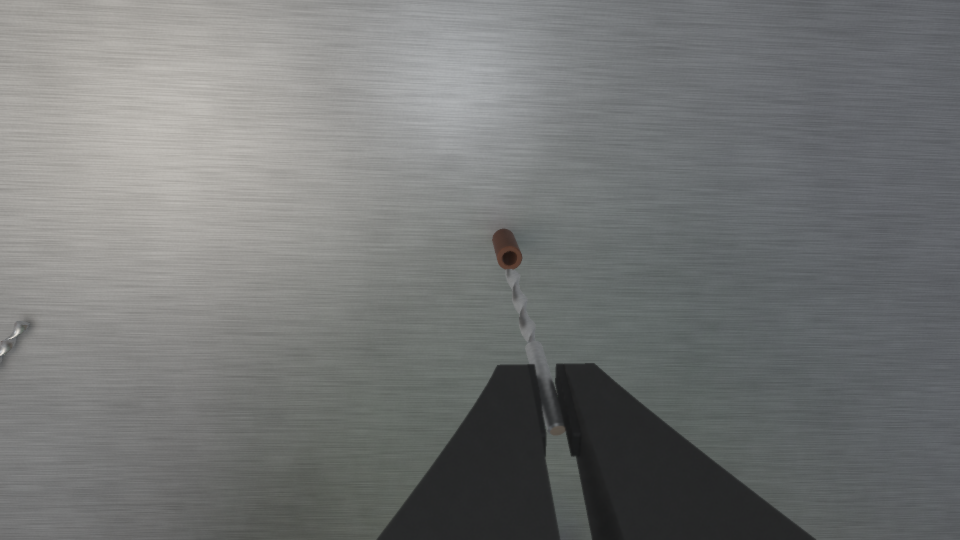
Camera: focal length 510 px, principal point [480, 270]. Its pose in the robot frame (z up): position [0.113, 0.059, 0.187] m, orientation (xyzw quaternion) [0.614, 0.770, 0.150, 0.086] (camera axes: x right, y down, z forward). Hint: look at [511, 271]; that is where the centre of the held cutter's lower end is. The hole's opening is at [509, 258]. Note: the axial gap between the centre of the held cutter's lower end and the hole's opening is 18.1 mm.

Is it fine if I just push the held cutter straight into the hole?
Not yet. Tilt the held cutter's tail end 18° toward the viewer, pivoting on its leading end. Shift the held cutter 0.8 mm to the right and 2.1 mm away from the viewer. Then push it straight in.
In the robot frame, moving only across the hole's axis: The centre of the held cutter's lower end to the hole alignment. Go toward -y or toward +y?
+y
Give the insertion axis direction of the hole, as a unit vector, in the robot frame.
[0.00, 0.00, -1.00]
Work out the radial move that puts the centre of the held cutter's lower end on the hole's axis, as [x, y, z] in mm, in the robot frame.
[1.3, 1.7, 0.0]
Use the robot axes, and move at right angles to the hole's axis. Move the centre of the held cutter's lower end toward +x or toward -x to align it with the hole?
+x
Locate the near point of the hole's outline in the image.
[507, 251]
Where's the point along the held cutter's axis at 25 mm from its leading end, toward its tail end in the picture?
[528, 328]
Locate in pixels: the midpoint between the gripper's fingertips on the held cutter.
[544, 373]
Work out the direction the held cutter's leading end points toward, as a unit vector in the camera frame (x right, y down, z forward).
[-0.13, -0.60, 0.79]
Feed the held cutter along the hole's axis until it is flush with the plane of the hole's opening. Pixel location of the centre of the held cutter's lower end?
[505, 253]
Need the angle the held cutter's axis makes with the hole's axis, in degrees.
18°
